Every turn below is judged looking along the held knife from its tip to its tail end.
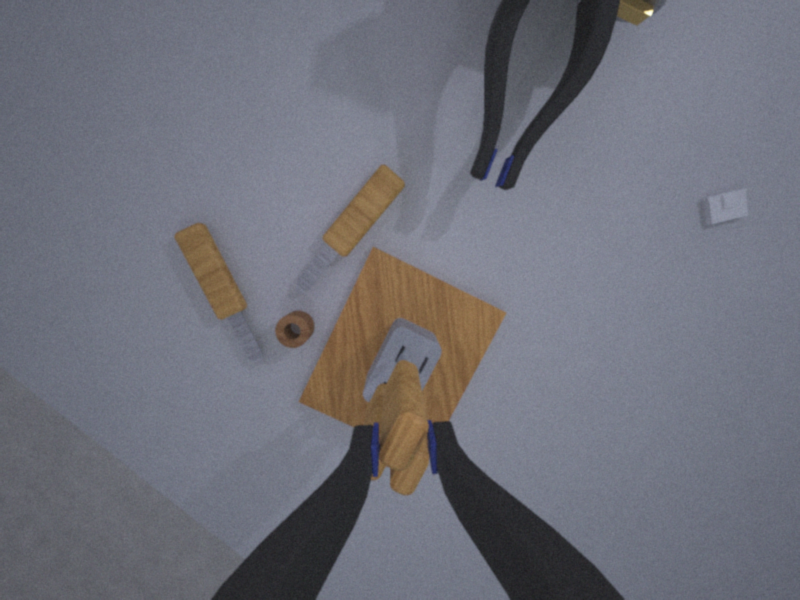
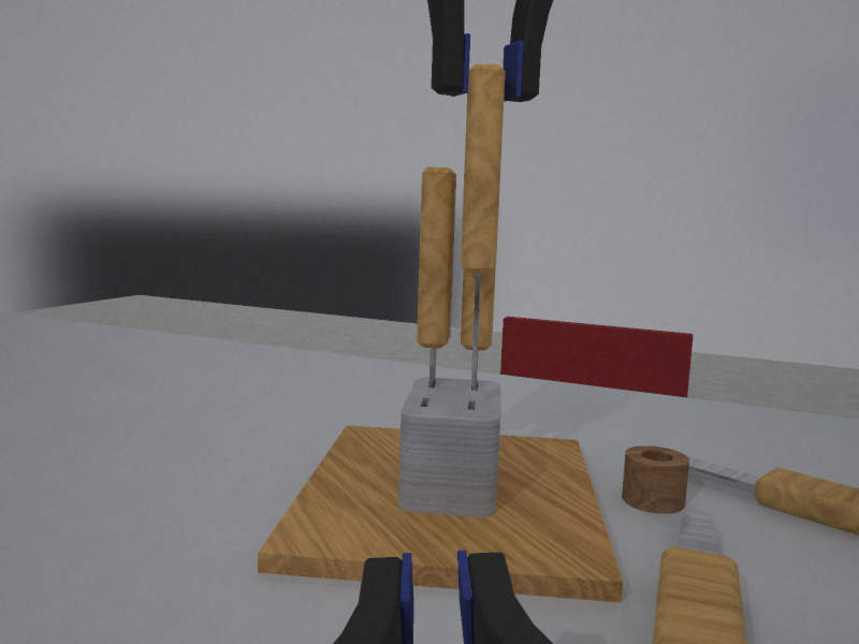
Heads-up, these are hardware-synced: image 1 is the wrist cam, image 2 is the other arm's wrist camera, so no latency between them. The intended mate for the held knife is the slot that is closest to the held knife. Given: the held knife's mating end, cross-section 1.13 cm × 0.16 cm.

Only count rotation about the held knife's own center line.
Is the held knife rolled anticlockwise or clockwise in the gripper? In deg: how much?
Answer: Anticlockwise, 29°

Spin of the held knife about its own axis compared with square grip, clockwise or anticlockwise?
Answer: Anticlockwise
